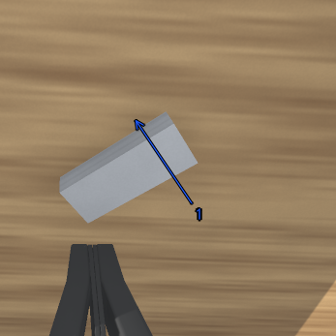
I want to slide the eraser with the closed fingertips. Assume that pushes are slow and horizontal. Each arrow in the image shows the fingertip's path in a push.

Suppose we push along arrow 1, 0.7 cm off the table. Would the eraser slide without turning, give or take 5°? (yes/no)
no
